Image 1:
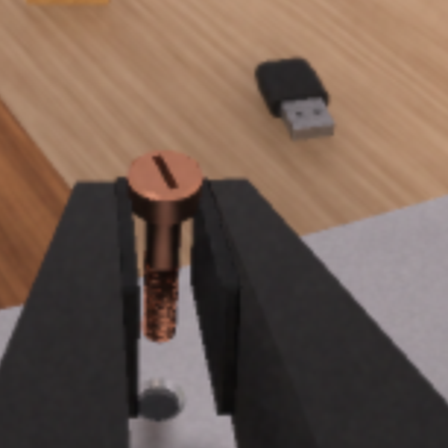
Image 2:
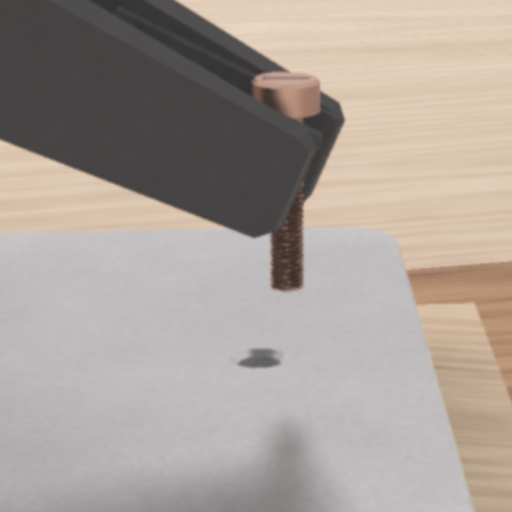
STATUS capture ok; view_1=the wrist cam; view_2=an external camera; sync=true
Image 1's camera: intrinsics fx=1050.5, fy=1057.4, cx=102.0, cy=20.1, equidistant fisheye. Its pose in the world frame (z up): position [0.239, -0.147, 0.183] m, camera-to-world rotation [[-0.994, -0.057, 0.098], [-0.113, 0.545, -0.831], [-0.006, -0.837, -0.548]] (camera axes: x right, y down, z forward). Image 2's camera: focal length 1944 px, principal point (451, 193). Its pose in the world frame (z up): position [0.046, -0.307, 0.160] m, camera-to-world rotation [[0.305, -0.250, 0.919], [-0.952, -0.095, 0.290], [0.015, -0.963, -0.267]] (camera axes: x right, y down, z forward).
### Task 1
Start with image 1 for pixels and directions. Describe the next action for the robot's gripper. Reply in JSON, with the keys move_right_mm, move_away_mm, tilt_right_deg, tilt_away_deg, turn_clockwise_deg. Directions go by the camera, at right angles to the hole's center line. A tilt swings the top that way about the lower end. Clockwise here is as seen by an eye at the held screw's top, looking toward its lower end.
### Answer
{"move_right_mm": 0.3, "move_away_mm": -3.4, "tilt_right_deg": 0, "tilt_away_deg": 0, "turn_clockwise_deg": 0}
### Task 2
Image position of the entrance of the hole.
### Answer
(158, 400)
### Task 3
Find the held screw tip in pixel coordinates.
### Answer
(159, 330)
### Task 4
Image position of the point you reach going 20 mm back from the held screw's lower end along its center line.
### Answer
(164, 204)
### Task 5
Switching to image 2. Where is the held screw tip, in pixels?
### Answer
(286, 286)
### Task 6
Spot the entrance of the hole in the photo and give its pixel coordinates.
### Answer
(259, 358)
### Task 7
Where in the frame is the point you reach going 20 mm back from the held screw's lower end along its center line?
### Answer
(286, 116)
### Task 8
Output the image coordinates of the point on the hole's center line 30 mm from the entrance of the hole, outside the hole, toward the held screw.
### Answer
(256, 105)
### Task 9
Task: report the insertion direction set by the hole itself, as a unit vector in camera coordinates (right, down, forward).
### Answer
[-0.01, 0.96, 0.27]
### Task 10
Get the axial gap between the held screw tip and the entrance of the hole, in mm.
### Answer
9.0 mm
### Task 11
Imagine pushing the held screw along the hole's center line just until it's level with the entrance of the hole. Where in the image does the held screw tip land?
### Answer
(287, 360)
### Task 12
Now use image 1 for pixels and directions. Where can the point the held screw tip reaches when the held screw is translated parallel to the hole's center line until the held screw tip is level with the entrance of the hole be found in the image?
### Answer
(156, 377)
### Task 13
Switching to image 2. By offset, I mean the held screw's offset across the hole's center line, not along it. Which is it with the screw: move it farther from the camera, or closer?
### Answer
Move it farther from the camera, 0.9 mm.
